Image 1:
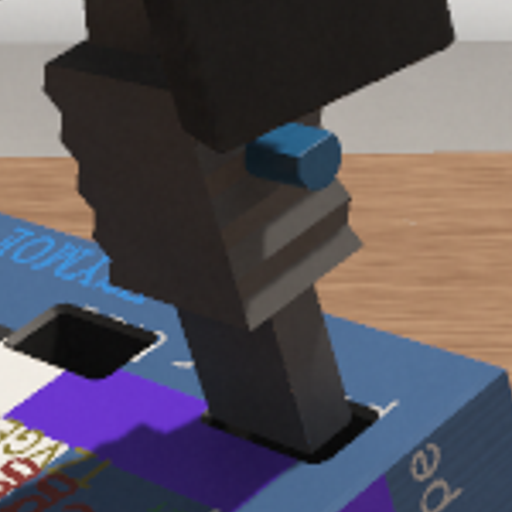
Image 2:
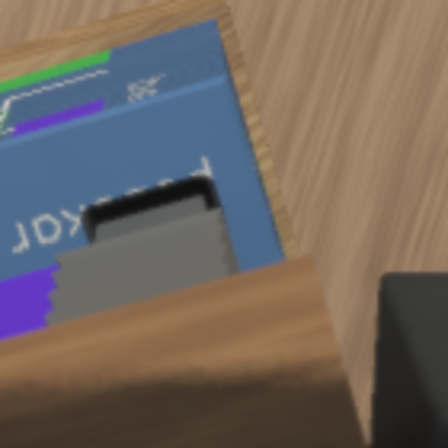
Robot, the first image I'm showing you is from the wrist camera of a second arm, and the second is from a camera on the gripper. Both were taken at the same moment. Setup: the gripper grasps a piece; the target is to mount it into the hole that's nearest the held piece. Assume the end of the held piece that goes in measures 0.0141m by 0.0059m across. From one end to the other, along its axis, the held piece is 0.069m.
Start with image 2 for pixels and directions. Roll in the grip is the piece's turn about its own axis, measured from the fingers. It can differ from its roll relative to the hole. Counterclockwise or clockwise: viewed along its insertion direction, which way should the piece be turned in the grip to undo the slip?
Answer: It should be turned clockwise in the grip.
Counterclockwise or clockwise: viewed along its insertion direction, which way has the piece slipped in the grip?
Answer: It has slipped counterclockwise in the grip.
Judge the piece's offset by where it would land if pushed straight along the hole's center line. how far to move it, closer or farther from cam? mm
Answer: closer, 0.8 mm
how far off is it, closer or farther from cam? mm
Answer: farther, 0.8 mm
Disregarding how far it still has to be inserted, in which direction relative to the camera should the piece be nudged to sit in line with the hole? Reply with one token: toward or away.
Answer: toward
